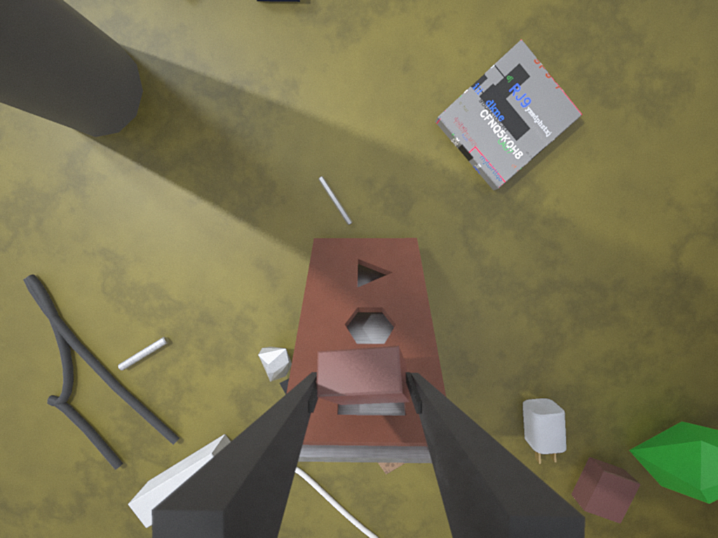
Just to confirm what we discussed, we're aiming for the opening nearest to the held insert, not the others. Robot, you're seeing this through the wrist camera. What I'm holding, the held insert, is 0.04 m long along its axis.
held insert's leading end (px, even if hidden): (374,384)
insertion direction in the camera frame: [0.02, 0.71, 0.70]
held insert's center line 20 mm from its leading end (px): (366,378)
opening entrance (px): (371,396)
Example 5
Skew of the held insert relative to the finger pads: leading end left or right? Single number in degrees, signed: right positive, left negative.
10.9
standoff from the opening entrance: 11.4 mm
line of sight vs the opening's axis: 24.4 deg
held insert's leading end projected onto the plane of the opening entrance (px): (373,394)
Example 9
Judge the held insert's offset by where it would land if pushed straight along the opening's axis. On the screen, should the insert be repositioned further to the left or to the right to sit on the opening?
It should be repositioned further to the left.
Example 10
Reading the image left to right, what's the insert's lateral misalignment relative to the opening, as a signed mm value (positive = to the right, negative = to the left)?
+1.2 mm
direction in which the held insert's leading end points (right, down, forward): [0.21, 0.44, 0.88]
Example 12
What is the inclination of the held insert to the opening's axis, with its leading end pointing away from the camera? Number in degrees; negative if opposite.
19.4
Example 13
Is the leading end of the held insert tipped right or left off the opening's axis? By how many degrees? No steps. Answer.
9.9 deg right
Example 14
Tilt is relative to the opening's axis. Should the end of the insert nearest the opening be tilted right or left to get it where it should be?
left
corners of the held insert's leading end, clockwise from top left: (343,369), (404,366), (407,400), (343,403)
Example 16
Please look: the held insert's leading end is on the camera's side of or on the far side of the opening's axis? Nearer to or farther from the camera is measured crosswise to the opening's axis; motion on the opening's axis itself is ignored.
far side
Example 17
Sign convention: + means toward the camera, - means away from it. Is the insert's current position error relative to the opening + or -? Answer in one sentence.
The error is -.
